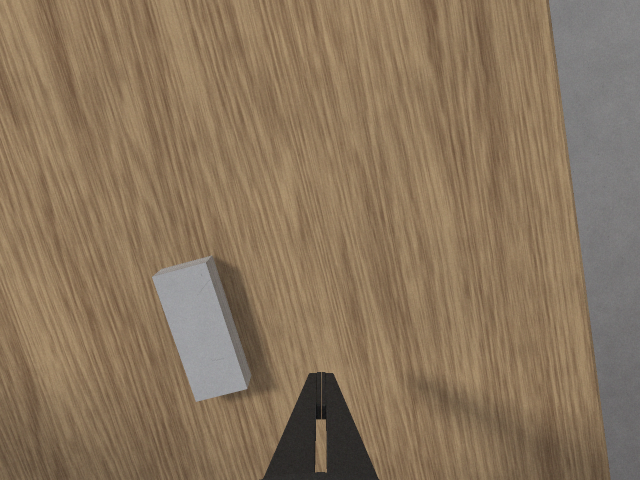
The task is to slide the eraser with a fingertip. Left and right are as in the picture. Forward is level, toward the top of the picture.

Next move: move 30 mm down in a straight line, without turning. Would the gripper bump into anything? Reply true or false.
false
